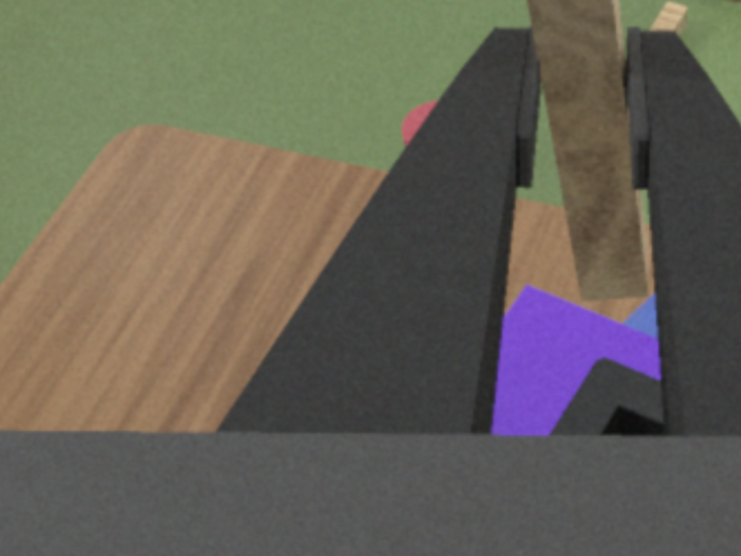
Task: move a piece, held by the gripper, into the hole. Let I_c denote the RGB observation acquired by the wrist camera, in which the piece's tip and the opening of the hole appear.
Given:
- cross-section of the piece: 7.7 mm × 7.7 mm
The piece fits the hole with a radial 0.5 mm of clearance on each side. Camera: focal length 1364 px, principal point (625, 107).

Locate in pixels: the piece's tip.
(614, 272)

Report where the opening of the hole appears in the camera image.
(632, 441)

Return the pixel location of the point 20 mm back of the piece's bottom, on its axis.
(597, 155)

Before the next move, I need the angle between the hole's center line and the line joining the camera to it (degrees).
32

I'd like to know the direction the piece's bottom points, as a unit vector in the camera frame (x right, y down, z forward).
[0.09, 0.70, 0.71]

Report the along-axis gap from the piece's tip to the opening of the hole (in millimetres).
40.5

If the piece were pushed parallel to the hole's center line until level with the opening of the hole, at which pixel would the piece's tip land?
(620, 458)

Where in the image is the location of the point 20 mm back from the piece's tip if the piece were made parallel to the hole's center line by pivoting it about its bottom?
(611, 153)

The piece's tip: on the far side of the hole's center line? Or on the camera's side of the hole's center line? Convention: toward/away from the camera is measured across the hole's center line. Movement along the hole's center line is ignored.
camera's side

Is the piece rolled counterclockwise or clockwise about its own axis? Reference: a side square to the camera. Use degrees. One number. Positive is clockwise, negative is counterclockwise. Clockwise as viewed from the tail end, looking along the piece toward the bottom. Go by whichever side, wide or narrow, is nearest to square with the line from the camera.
6

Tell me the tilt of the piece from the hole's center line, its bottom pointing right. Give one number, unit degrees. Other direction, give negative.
4

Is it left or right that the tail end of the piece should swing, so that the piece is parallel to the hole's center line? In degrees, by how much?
4° right

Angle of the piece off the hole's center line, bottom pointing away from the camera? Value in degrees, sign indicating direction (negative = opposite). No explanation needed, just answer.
1

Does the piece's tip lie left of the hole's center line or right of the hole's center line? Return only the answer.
left

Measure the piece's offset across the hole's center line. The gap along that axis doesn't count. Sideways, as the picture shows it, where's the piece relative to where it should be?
Too far left

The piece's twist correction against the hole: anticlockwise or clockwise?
The twist correction is clockwise.

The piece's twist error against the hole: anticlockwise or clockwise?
The twist error is anticlockwise.
